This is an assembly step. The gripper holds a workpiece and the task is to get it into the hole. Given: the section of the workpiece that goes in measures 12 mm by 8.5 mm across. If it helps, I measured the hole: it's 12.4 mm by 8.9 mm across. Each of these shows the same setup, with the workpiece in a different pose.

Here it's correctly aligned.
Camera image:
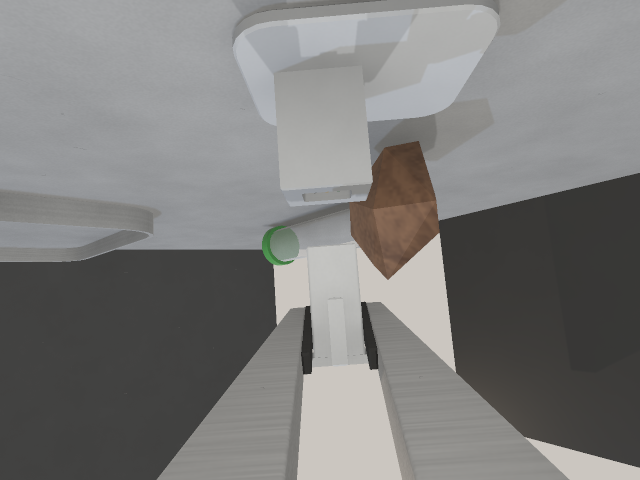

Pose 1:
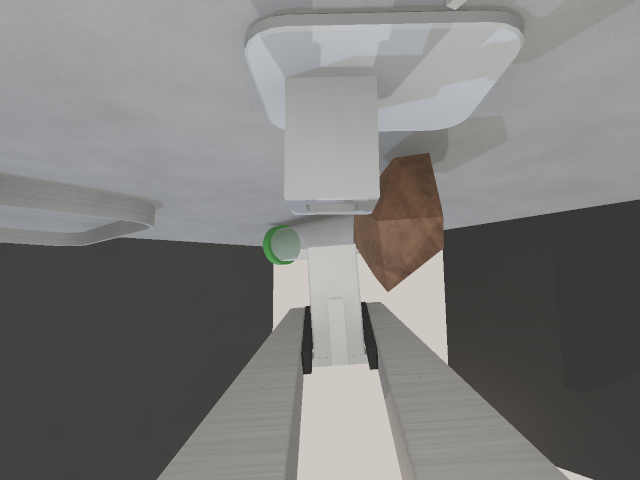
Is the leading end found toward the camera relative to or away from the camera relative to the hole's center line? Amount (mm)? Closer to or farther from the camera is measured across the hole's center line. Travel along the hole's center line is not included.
Away, 2.4 mm
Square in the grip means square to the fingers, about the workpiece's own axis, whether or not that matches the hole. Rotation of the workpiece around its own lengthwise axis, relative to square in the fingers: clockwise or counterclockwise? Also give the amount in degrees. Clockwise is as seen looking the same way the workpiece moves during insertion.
0°
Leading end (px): x=331, y=246
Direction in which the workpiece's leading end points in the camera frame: [-0.07, -0.99, 0.14]

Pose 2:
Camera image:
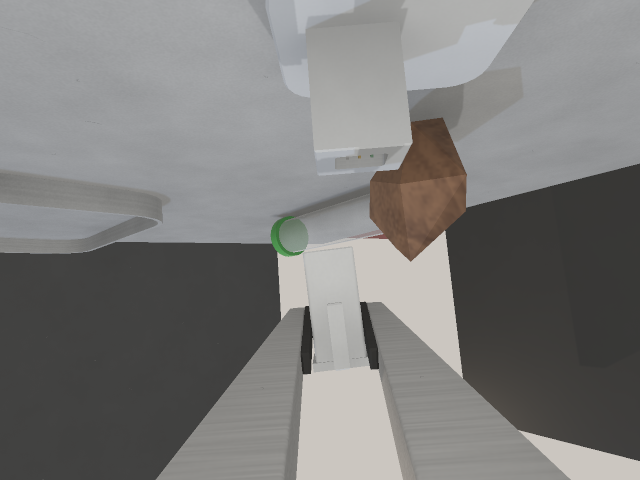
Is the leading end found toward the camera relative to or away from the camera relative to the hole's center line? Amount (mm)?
Away, 4.2 mm
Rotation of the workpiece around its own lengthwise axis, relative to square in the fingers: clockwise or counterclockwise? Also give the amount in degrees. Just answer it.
0°
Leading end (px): x=327, y=249
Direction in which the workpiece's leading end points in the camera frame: [-0.12, -0.99, 0.04]

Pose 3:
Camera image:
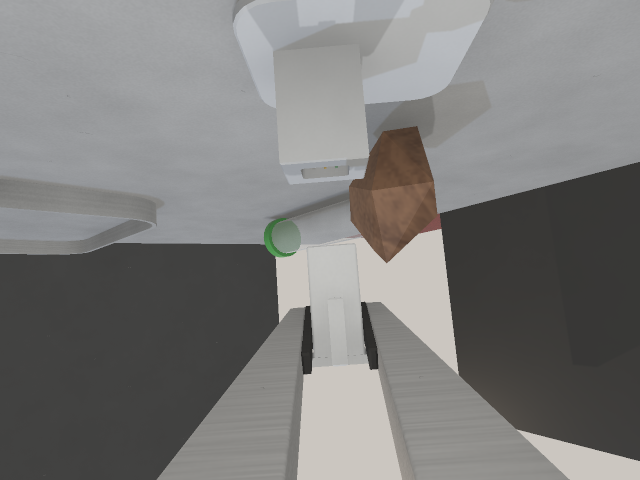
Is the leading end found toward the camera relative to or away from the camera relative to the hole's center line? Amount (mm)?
Toward, 1.6 mm
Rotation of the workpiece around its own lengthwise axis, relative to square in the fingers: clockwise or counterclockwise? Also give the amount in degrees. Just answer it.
0°
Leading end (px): x=331, y=246
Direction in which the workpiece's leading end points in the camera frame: [-0.07, -0.99, 0.14]
